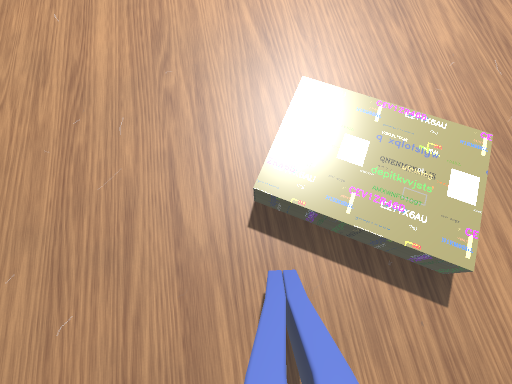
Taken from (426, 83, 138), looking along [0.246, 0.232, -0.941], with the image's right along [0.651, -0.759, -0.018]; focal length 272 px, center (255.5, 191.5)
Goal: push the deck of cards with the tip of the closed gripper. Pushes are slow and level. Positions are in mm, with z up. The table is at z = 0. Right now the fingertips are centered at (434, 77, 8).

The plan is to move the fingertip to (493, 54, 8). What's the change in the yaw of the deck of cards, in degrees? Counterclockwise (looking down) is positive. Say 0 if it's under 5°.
23
